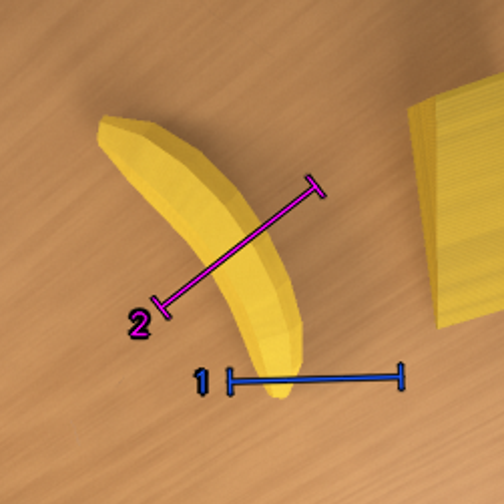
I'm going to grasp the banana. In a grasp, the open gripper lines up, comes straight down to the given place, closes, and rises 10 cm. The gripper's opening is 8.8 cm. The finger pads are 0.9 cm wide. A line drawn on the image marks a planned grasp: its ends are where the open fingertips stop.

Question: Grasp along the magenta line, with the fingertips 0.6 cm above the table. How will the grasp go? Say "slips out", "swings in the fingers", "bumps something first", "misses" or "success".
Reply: success
